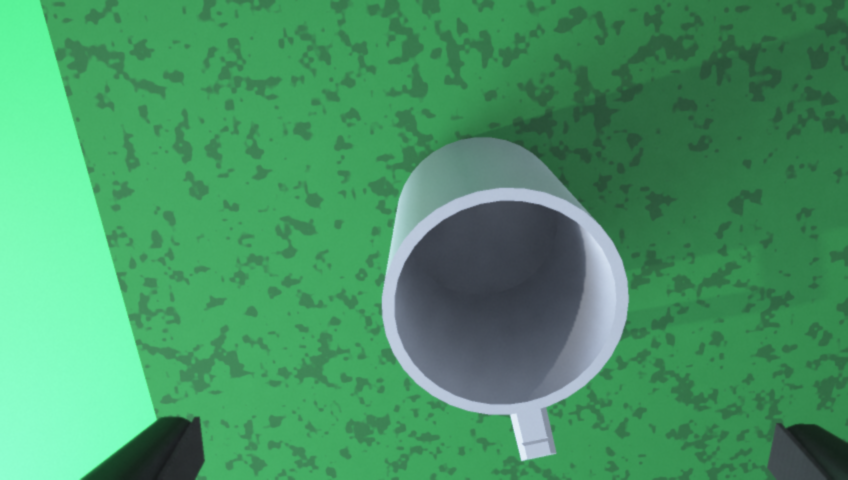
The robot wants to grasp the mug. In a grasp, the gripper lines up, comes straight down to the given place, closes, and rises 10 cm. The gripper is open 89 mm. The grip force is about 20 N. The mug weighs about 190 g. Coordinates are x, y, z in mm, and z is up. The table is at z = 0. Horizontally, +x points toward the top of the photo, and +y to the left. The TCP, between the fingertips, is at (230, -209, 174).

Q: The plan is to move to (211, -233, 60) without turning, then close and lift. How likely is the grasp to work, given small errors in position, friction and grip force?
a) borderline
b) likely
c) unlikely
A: a

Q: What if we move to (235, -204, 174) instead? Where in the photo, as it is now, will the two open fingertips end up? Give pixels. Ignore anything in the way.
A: (168, 411) and (745, 418)

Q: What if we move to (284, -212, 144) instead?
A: (243, 70) and (752, 75)

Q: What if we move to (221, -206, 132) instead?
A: (258, 359) and (656, 363)
